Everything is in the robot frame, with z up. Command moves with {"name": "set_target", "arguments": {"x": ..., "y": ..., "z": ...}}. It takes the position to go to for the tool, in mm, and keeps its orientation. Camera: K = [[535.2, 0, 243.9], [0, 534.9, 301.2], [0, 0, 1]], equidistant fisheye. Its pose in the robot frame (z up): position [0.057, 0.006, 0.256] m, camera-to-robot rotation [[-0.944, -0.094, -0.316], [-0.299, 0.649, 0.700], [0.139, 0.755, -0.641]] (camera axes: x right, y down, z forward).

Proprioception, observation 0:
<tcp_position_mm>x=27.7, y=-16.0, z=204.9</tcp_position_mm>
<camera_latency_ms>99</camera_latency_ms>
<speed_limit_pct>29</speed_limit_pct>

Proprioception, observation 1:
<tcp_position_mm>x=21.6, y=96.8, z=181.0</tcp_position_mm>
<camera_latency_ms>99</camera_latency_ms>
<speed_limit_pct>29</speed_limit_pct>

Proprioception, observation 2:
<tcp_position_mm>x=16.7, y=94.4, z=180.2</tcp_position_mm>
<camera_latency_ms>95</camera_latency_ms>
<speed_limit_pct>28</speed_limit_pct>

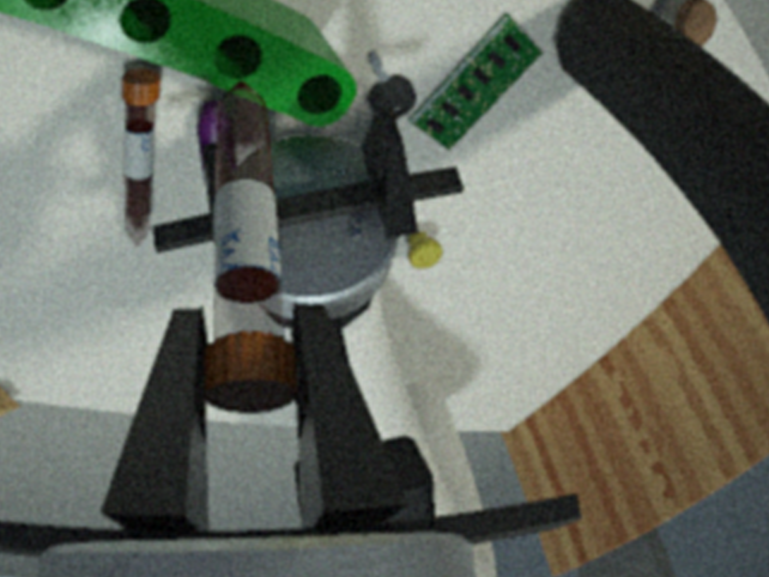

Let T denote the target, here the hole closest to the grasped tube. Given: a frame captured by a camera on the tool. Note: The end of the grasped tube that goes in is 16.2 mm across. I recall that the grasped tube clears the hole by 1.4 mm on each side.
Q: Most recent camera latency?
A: 95 ms
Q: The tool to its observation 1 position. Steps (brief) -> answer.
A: Now at x=16.7, y=94.4, z=180.2
Move by x=4.9, y=2.4, z=0.8
x: 16.7 + 4.9 = 21.6
y: 94.4 + 2.4 = 96.8
z: 180.2 + 0.8 = 181.0
Final answer: {"name": "set_target", "arguments": {"x": 21.6, "y": 96.8, "z": 181.0}}
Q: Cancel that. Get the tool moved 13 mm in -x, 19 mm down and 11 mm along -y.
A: {"name": "set_target", "arguments": {"x": 3.7, "y": 83.4, "z": 161.2}}
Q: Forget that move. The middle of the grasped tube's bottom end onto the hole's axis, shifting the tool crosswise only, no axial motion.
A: {"name": "set_target", "arguments": {"x": 15.5, "y": 92.5, "z": 180.2}}
